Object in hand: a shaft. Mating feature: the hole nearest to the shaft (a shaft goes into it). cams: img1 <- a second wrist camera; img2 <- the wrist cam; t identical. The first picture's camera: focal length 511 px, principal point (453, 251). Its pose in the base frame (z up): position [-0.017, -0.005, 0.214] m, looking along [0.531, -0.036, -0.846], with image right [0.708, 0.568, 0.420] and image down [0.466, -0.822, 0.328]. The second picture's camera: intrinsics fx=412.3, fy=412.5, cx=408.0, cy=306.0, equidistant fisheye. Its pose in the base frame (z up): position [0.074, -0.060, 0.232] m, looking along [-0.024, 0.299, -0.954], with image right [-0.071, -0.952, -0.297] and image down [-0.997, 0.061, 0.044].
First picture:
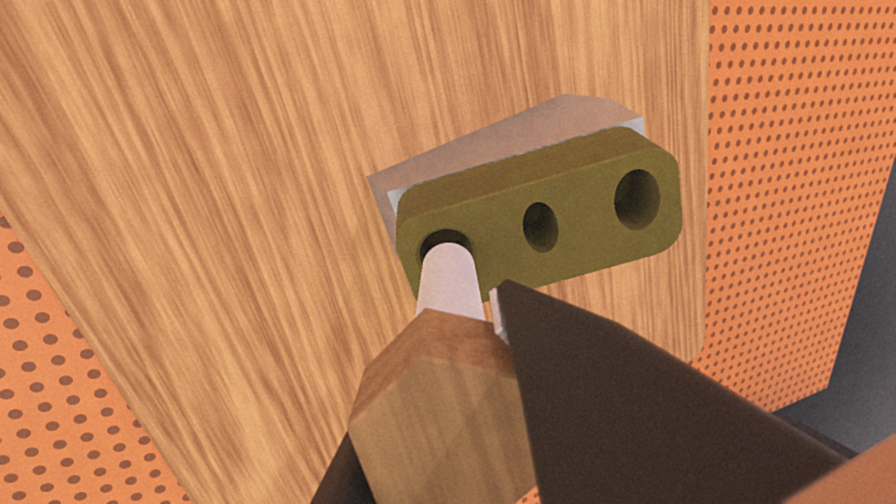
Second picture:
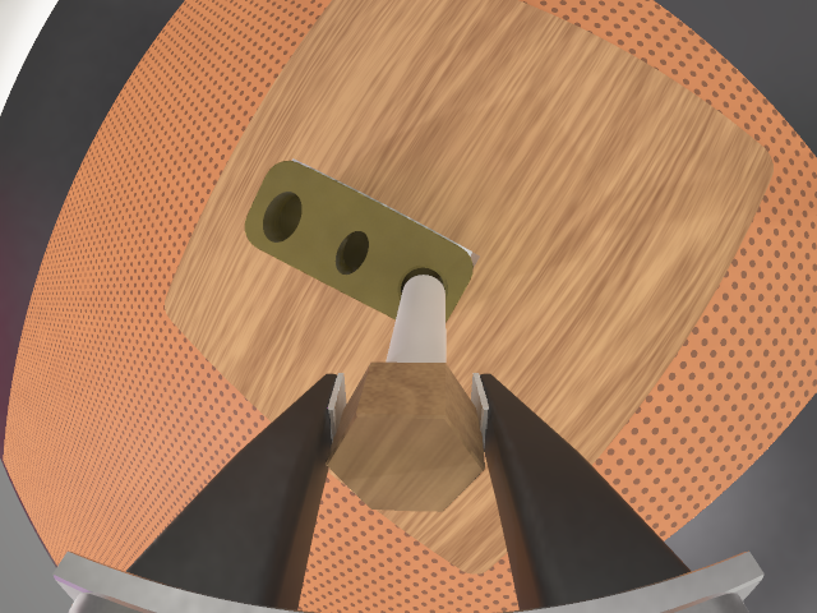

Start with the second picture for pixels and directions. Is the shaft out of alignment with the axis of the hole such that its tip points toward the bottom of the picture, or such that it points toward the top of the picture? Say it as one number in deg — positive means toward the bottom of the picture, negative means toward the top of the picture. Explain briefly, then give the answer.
Tip at (423, 294)
50 mm back along its center line: (416, 358)
If it were straight, that would be at (434, 328)
The difference has a component of 30.9 px toward the bottom of the picture
At about 3.28 px/mm, that's 30.9 / 3.28 = 9.4 mm
Its back end leans asin(9.4 / 50) = 11° that way, so its tip points toward the top of the picture
Final answer: -11
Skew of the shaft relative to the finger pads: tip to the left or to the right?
Right
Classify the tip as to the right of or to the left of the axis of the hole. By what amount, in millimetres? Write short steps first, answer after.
Tip at (423, 294), hole at (423, 290)
Gap along the axis ≈ 8.9 mm
Pushed straight in, it lands at (422, 290)
Its miss has a component of 0.4 px to the left
Scale that way ≈ 2.35 px/mm
Offset = 0.4 / 2.35 = 0.2 mm
Final answer: 0.2 mm left
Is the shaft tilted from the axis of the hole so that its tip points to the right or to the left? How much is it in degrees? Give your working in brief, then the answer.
Tip at (423, 294)
50 mm back along its center line: (416, 358)
If it were straight, that would be at (434, 328)
The difference has a component of 17.4 px to the left
At about 3.44 px/mm, that's 17.4 / 3.44 = 5.1 mm
Its back end leans asin(5.1 / 50) = 6° that way, so its tip points to the right
Final answer: 6° right
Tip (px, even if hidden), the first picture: (448, 267)
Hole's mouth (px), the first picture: (446, 255)
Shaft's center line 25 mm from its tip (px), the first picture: (449, 293)
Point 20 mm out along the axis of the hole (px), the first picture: (450, 284)
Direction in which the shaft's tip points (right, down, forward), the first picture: [-0.02, -0.27, 0.96]
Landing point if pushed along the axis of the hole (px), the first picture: (446, 254)
